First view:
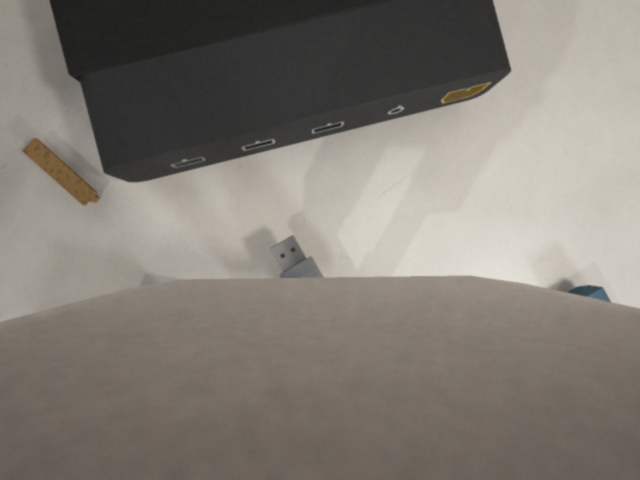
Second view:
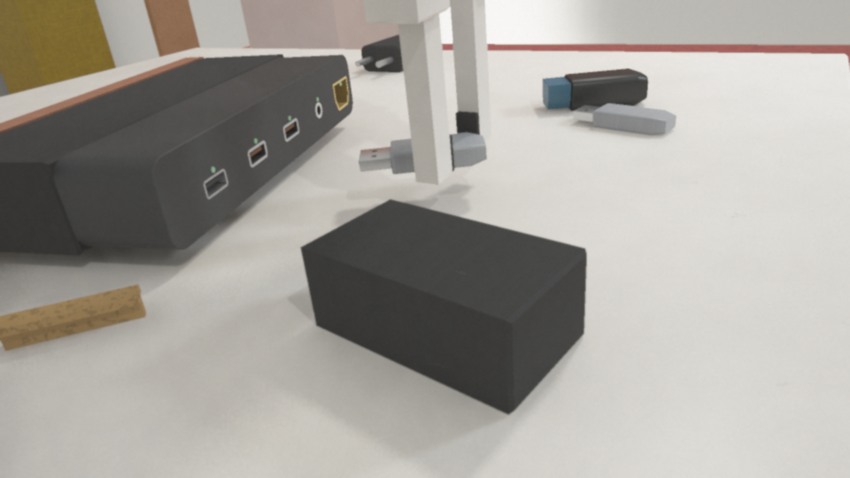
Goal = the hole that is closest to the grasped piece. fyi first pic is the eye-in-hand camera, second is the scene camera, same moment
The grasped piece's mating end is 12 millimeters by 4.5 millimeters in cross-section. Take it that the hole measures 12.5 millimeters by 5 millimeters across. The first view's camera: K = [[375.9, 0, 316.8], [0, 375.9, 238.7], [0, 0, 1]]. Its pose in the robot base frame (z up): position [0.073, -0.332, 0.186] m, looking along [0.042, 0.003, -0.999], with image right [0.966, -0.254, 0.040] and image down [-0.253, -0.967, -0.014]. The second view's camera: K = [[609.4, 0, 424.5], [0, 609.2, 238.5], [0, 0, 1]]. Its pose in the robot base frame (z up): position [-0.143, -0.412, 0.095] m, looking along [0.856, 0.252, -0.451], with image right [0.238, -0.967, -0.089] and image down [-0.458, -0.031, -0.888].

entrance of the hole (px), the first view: [258, 144]
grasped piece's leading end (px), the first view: [281, 241]
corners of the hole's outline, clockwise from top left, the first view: [243, 146], [272, 139], [272, 143], [245, 149]
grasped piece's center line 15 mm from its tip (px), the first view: [298, 270]
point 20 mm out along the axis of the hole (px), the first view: [270, 189]
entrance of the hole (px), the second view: [257, 153]
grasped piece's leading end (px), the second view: [360, 160]
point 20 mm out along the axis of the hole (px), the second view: [303, 153]
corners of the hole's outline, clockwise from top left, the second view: [248, 153], [263, 142], [266, 154], [251, 165]
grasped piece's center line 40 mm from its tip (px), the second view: [464, 149]
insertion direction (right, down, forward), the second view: [-0.97, -0.03, 0.25]
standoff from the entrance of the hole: 43.5 mm
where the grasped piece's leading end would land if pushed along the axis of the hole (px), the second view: [258, 160]
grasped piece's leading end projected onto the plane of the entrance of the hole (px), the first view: [257, 147]
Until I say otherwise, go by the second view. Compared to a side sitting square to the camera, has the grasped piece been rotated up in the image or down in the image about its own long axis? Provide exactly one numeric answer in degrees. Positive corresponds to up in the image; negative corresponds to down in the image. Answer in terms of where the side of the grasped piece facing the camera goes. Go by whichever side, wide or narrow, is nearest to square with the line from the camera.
-21
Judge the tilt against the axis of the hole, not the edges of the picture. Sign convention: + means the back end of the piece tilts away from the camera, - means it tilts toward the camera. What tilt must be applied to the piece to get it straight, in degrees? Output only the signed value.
-14
